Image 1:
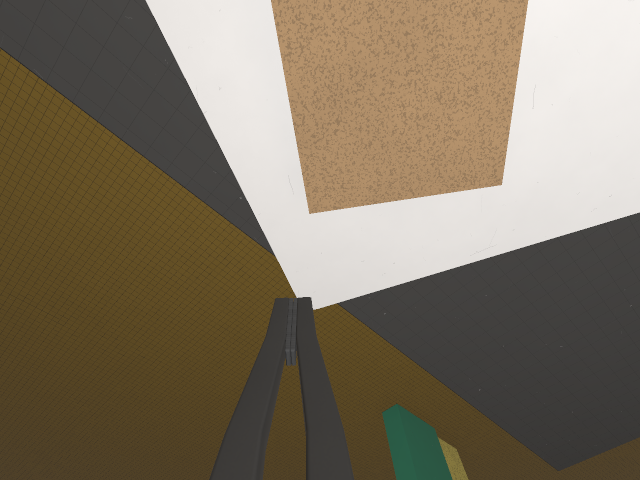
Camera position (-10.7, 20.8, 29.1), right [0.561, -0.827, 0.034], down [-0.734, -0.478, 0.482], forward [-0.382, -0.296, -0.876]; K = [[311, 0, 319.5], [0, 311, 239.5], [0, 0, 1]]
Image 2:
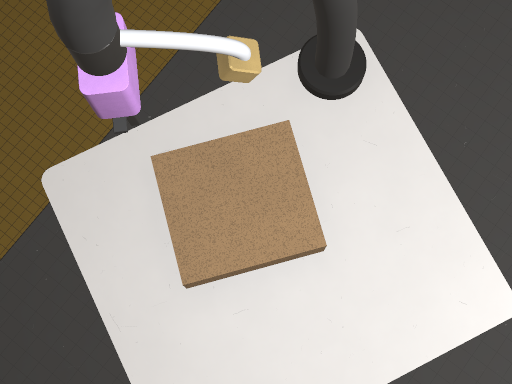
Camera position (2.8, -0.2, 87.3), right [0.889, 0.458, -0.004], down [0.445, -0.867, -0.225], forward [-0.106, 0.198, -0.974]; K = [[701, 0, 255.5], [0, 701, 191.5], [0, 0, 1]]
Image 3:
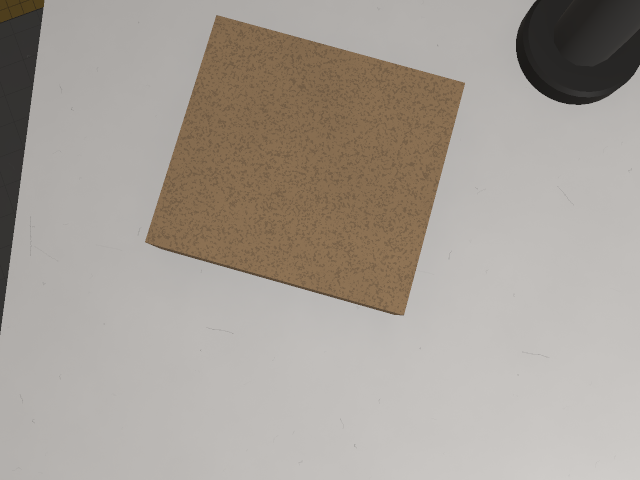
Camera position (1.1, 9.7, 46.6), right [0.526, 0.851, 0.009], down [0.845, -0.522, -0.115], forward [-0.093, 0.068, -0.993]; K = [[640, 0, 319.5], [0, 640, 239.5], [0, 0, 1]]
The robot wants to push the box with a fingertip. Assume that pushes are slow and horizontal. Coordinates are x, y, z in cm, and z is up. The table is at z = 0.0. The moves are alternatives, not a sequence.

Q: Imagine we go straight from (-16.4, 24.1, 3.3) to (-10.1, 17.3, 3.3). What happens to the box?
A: It slides along with almost no turn.

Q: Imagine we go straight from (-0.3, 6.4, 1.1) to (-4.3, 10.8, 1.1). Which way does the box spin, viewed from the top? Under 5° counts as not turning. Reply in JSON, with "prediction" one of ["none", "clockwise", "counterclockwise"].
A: {"prediction": "none"}

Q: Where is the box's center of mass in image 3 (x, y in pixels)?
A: (308, 168)

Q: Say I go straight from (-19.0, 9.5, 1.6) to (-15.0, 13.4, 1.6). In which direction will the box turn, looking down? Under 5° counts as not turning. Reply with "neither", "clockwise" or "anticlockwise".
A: clockwise

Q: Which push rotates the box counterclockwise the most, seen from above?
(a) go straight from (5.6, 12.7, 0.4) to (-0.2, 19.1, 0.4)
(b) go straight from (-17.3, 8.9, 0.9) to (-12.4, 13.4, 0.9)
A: (a)

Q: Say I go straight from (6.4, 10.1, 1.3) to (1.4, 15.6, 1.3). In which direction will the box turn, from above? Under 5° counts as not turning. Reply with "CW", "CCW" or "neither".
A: CCW

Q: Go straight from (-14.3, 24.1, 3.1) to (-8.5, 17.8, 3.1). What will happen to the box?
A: It slides, and turns clockwise by about 10° (seen from above).

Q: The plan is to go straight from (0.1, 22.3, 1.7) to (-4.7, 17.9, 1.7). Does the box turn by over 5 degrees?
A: No

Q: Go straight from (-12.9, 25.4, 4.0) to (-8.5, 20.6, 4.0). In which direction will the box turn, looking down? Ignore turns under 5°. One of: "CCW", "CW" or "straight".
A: CW
